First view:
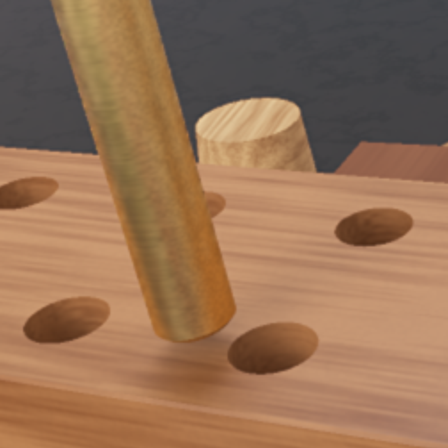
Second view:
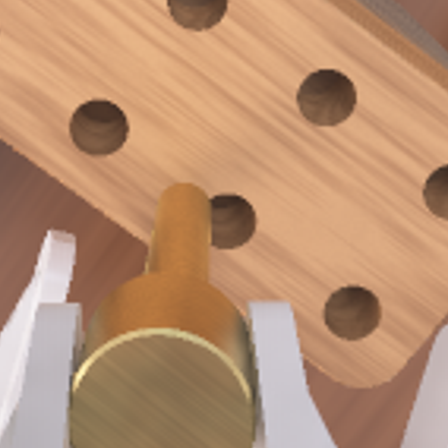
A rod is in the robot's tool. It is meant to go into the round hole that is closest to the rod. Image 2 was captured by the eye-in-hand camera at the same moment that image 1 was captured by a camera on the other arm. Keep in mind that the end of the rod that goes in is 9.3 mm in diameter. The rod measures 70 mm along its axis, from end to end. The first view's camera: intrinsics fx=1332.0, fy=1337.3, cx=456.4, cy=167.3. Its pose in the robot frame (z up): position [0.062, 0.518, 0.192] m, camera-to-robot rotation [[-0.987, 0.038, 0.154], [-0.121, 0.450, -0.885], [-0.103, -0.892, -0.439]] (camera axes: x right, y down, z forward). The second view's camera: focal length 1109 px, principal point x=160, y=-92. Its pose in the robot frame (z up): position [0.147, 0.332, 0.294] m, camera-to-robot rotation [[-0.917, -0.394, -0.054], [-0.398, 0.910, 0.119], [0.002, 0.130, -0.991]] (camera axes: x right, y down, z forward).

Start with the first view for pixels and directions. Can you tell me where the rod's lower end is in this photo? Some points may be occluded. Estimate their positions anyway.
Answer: x=196, y=324

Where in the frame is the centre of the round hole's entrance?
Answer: x=273, y=347

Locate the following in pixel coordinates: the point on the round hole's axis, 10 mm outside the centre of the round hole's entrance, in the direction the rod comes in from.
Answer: x=257, y=269

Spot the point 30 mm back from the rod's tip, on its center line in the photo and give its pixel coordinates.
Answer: x=121, y=70

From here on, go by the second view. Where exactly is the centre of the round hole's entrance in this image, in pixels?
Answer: x=227, y=221

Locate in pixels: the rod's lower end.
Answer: x=184, y=208

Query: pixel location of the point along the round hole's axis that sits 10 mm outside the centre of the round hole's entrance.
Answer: x=231, y=246

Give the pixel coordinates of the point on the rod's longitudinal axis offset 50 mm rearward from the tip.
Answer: x=169, y=339

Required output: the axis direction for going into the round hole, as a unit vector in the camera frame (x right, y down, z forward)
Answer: [0.00, -0.13, 0.99]

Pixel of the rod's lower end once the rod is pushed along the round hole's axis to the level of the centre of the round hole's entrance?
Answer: x=183, y=201

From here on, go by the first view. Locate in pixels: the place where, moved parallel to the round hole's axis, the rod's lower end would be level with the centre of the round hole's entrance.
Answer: x=201, y=346

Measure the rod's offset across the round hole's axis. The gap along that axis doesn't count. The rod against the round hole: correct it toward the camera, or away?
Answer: toward the camera

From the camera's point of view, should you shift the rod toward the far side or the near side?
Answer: The near side

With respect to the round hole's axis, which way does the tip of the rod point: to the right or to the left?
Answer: Right

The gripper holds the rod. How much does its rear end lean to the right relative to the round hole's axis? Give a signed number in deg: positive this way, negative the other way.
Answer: -4

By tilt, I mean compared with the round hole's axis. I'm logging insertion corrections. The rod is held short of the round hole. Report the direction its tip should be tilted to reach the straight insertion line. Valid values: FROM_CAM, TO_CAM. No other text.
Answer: FROM_CAM

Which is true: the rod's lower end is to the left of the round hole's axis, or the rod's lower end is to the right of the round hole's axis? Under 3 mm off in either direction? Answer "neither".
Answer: Left

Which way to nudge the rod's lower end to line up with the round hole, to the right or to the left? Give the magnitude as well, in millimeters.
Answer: Right, 8 mm
